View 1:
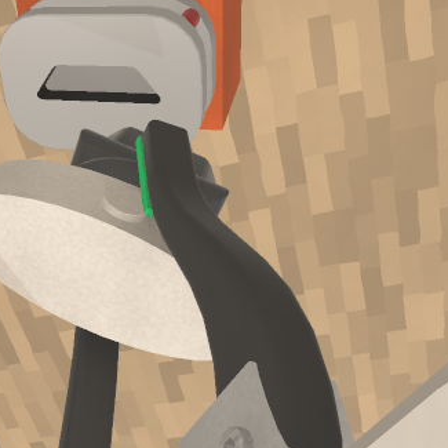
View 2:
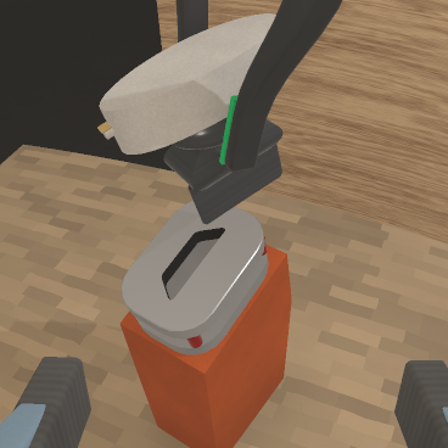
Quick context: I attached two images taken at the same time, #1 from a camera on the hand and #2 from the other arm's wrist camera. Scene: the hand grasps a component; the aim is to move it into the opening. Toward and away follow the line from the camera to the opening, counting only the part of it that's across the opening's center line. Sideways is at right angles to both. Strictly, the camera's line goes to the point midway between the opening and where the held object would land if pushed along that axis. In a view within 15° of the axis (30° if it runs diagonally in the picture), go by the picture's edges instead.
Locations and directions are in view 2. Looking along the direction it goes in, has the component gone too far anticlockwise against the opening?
No
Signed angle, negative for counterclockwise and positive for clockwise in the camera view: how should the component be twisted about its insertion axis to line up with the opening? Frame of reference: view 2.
-22°
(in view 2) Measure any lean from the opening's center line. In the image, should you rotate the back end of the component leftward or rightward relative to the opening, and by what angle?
Rightward, 3°
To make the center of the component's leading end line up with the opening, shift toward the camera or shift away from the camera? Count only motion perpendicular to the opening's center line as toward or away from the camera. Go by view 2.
Toward
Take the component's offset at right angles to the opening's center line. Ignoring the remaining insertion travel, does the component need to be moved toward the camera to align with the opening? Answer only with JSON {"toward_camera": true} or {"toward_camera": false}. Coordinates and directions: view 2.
{"toward_camera": true}
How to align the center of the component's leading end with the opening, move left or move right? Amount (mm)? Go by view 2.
23 mm left
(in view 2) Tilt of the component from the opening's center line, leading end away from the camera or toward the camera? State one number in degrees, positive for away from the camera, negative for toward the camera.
-4
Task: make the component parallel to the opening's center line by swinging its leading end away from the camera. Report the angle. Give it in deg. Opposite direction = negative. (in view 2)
4
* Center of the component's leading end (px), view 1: (162, 157)
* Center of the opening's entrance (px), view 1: (95, 83)
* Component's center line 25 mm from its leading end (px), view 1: (137, 202)
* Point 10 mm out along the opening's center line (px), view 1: (84, 99)
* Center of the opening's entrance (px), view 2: (189, 258)
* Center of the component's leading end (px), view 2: (238, 193)
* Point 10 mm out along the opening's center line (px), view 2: (182, 242)
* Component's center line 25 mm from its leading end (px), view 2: (220, 138)
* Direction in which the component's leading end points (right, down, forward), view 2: [0.22, 0.48, 0.85]
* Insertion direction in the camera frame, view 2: [0.15, 0.43, 0.89]
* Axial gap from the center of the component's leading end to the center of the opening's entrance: 19 mm
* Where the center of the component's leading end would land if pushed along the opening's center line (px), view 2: (245, 225)
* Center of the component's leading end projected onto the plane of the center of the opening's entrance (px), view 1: (178, 124)
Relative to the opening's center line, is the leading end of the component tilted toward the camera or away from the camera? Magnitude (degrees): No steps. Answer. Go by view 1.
5° away
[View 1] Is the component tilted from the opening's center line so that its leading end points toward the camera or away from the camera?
Away
